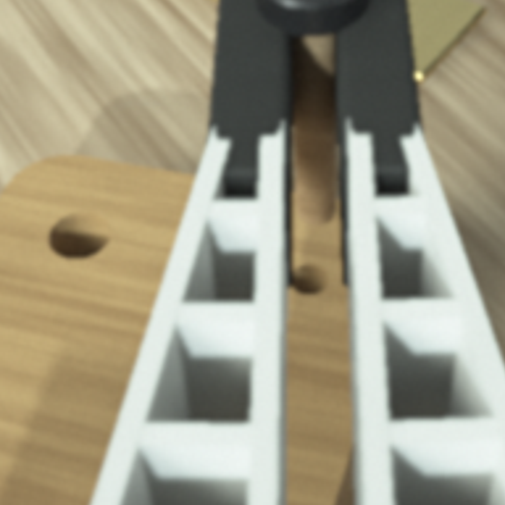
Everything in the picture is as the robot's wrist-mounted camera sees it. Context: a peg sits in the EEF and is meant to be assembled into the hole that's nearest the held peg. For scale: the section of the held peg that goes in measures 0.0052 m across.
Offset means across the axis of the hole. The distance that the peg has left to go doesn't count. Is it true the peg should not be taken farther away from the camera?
Yes

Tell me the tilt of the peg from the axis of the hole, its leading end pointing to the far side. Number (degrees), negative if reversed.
0

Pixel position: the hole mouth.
(309, 279)

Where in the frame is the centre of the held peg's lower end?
(316, 210)

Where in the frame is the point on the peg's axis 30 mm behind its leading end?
(313, 30)

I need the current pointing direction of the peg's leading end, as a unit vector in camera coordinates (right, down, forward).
[0.03, 0.77, 0.64]

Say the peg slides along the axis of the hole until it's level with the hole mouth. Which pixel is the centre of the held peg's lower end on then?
(320, 263)

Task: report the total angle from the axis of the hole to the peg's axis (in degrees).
2 deg

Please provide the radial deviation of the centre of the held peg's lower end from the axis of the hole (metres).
0.0031 m
